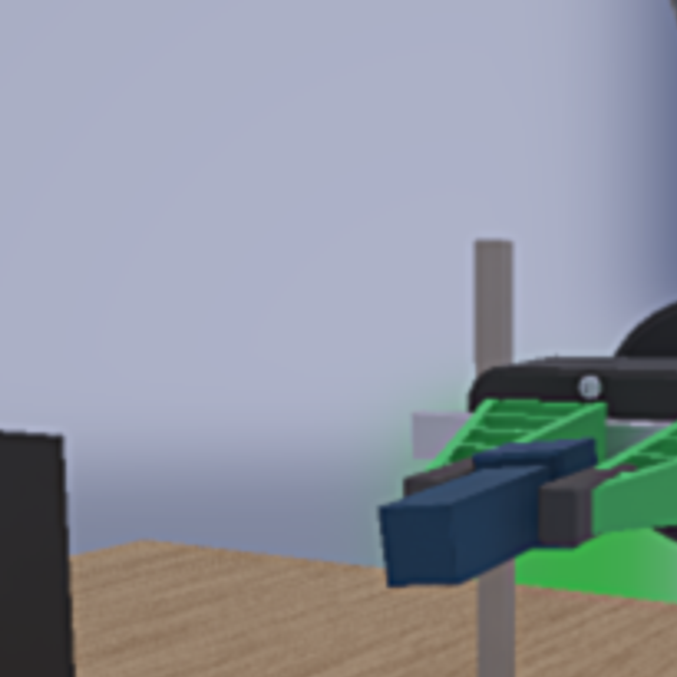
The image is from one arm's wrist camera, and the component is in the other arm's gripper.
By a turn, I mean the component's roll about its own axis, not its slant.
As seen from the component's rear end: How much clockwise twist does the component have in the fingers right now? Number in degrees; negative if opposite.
6
